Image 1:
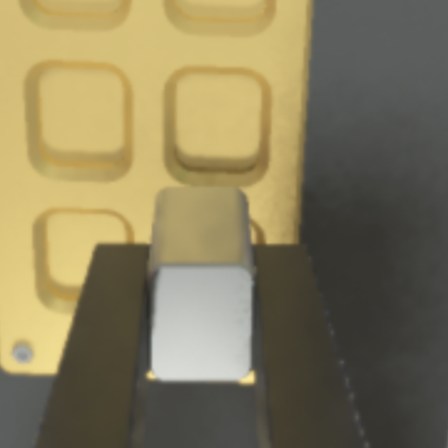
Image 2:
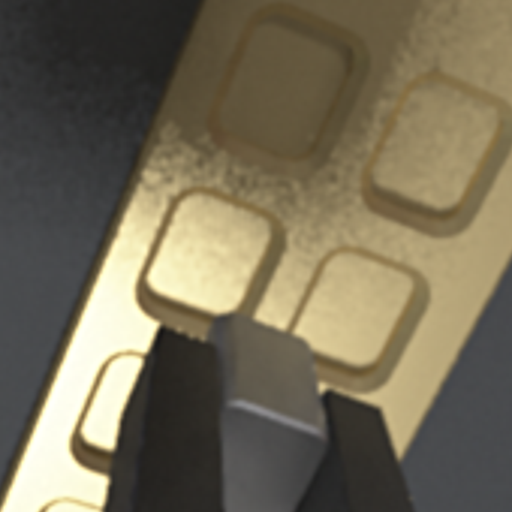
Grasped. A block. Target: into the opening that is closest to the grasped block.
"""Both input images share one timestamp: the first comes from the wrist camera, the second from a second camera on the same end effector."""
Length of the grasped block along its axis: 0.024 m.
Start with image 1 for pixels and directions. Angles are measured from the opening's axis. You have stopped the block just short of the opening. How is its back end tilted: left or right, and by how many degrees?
Right, 3.2°

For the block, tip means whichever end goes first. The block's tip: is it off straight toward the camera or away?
Away, by 1.8°.

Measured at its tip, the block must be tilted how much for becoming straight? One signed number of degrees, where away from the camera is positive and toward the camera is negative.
-1.8°

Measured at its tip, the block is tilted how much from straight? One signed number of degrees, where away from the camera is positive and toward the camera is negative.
+1.8°

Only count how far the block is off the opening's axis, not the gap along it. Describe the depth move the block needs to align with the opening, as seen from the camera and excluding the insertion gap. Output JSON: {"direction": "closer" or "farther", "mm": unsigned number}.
{"direction": "closer", "mm": 1.3}

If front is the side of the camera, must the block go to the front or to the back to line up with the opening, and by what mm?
To the front, 1.3 mm.
